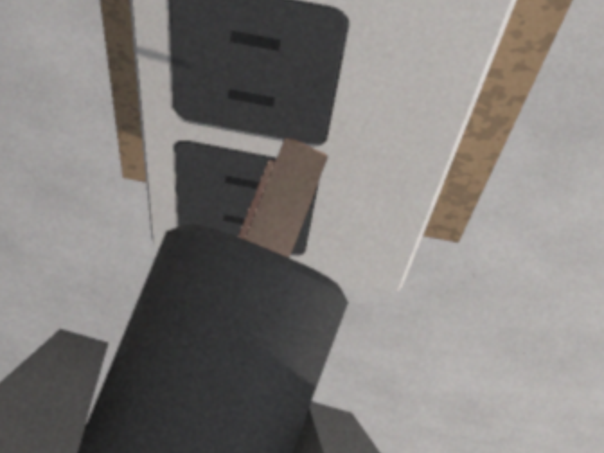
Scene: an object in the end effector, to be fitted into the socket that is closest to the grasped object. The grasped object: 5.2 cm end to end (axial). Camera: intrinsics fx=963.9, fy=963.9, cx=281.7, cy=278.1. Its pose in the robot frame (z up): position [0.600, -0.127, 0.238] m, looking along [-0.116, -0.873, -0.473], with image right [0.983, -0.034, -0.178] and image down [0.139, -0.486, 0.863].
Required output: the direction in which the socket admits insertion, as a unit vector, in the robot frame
[0.00, 0.00, -1.00]

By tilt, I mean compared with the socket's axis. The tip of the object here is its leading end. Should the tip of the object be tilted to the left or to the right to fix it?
The tip should be tilted to the left.

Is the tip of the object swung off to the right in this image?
Yes.

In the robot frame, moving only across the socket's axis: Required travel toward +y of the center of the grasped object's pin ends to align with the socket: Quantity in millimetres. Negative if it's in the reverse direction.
+2.3

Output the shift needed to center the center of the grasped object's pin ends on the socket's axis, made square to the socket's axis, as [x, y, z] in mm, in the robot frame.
[-8.8, 2.3, 0.0]

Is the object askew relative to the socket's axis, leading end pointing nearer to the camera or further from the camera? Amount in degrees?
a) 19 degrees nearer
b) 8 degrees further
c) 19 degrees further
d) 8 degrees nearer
a

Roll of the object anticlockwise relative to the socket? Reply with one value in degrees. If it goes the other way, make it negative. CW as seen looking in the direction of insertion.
-12

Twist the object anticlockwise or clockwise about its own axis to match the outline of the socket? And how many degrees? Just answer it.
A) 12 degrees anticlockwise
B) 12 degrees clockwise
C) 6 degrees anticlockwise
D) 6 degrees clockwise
A

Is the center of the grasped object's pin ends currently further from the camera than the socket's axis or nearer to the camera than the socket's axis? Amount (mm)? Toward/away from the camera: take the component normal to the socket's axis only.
Further, 0.6 mm

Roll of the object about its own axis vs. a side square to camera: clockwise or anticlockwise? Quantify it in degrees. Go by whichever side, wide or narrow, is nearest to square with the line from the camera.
Clockwise, 5 degrees
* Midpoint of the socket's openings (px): (252, 70)
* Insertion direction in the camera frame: [0.18, -0.86, 0.47]
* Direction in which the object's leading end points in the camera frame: [0.36, -0.92, 0.17]
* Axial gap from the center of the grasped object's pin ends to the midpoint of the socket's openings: 12.7 mm
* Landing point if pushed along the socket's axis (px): (312, 87)
